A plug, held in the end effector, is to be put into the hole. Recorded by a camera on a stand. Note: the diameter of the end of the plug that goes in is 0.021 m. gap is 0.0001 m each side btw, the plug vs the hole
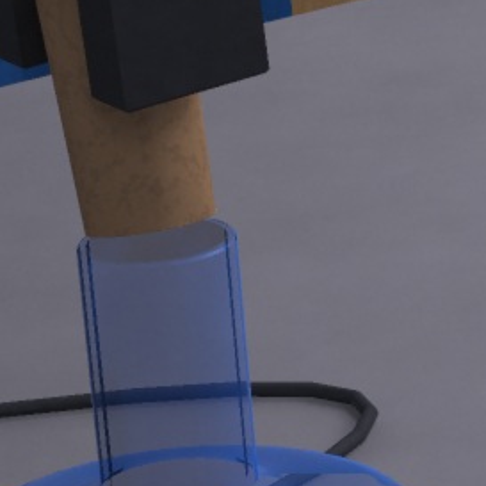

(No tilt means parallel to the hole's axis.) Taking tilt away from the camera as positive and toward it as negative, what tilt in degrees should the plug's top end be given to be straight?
-10°
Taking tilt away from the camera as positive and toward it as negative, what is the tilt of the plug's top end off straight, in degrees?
+10°
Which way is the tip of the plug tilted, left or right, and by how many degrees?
Right, 4 degrees
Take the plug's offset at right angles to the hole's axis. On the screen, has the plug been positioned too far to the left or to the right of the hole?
It has been positioned too far to the left.
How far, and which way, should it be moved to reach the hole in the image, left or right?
0.6 mm right
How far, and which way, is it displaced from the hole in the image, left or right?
0.6 mm left
